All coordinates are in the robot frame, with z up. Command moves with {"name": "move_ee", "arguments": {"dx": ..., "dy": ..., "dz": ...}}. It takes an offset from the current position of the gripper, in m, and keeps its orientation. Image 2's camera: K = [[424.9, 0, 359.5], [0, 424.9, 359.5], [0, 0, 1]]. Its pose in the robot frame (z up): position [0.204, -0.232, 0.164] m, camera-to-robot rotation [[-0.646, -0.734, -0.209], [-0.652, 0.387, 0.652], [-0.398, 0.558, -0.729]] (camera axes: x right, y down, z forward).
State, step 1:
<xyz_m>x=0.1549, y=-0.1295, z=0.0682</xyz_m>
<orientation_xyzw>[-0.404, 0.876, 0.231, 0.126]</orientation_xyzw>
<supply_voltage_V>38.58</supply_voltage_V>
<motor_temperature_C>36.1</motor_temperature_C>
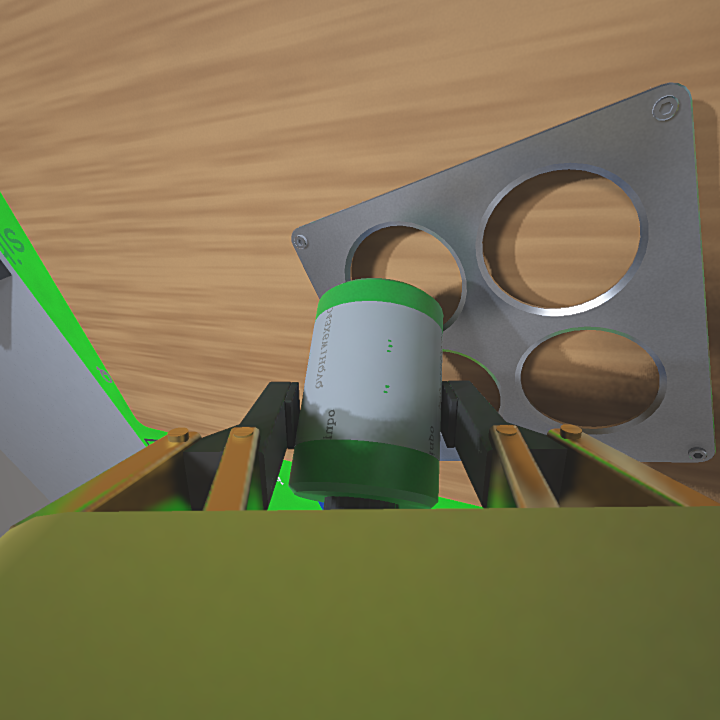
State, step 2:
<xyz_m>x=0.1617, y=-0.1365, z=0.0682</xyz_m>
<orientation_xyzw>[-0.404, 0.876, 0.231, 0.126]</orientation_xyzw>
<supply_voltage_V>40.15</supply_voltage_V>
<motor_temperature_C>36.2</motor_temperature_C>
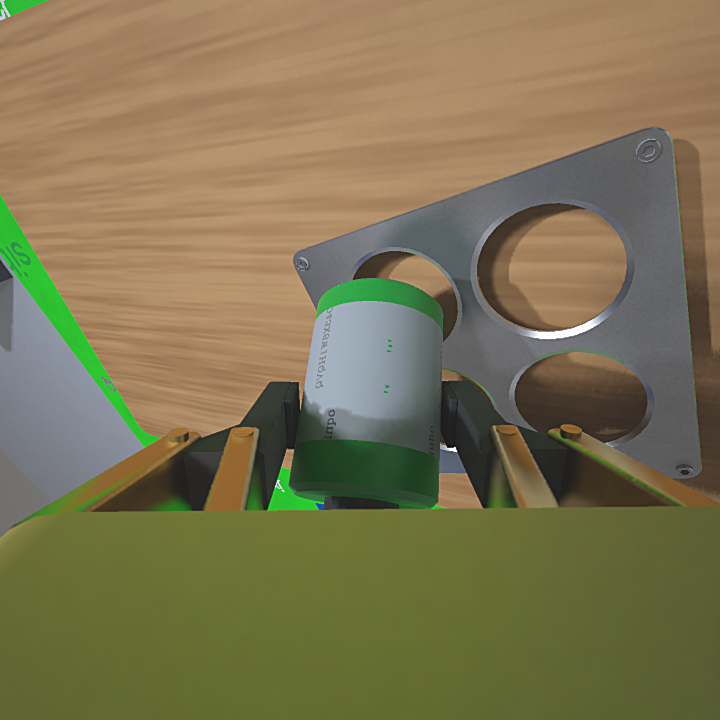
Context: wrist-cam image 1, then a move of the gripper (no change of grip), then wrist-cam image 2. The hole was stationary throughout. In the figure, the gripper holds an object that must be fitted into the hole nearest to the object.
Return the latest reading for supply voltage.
40.15 V
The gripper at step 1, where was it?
x=0.1549, y=-0.1295, z=0.0682
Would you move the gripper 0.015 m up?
{"name": "move_ee", "arguments": {"dx": 0.0000, "dy": 0.0000, "dz": 0.0150}}
